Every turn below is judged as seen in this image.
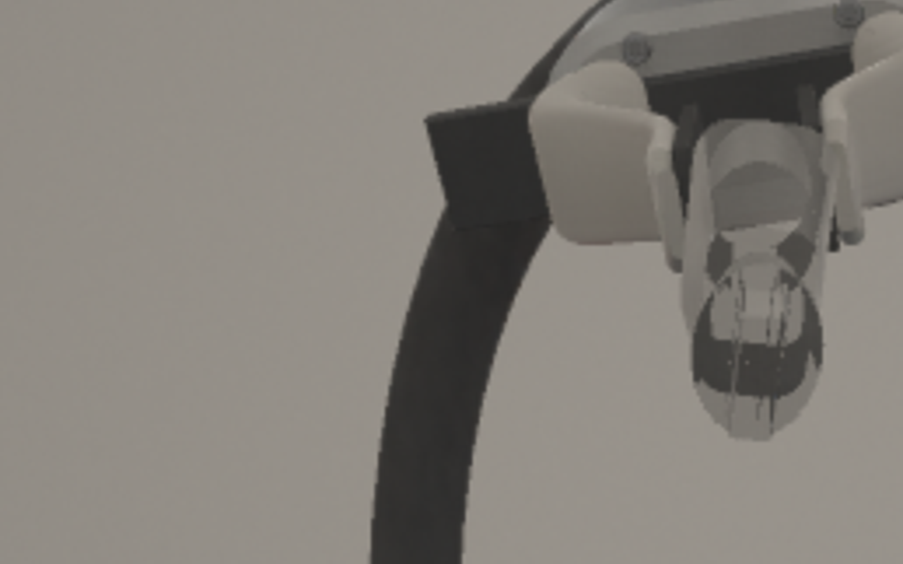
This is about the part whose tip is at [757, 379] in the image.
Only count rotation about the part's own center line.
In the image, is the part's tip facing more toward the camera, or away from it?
toward

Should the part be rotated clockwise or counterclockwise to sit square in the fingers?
counterclockwise

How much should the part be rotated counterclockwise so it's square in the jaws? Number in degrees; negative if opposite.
16
